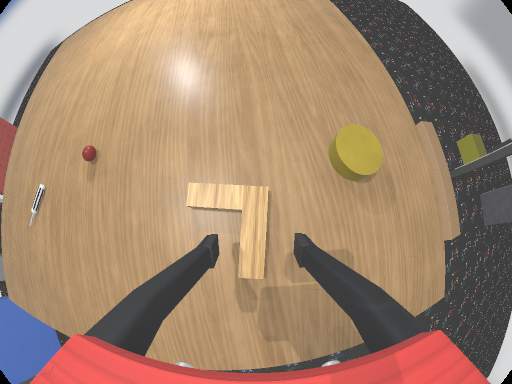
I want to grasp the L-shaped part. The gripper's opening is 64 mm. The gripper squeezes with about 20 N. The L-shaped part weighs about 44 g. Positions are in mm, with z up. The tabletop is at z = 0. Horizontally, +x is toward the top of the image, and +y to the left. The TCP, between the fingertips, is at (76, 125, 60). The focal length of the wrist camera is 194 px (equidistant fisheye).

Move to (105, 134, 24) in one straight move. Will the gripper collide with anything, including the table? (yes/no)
no
